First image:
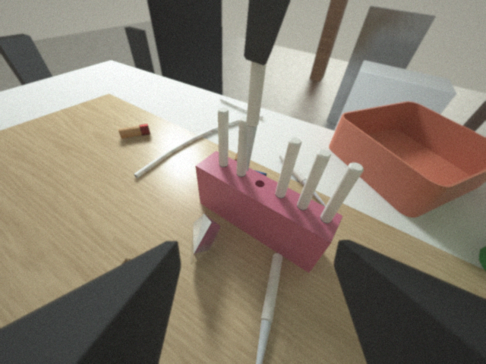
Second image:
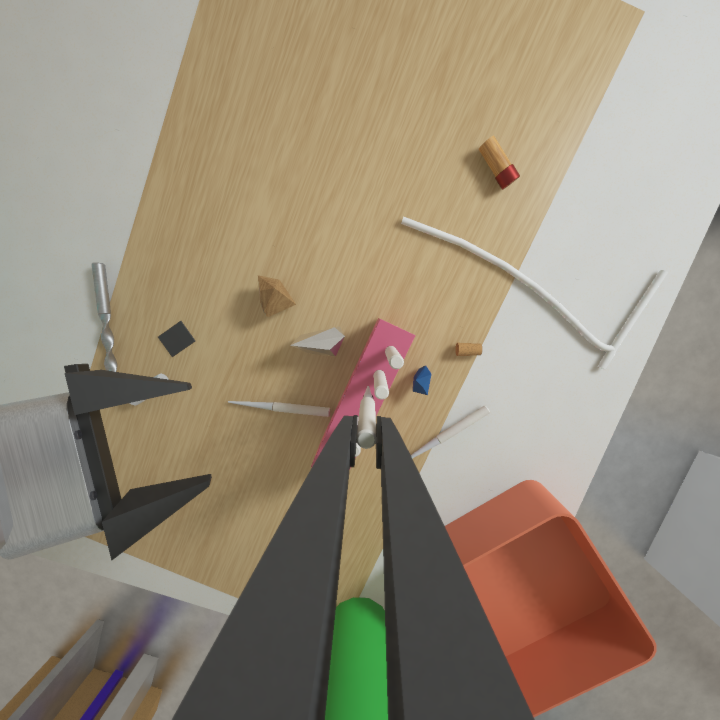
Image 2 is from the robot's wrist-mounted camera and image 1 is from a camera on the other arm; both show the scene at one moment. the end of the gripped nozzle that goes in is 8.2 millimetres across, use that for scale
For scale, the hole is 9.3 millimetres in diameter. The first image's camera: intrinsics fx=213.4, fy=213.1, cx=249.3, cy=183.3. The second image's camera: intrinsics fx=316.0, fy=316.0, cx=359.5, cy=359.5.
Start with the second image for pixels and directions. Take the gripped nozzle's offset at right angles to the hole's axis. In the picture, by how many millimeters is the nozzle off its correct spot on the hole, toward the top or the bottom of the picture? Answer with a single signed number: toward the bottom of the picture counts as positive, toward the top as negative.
-13.1 mm
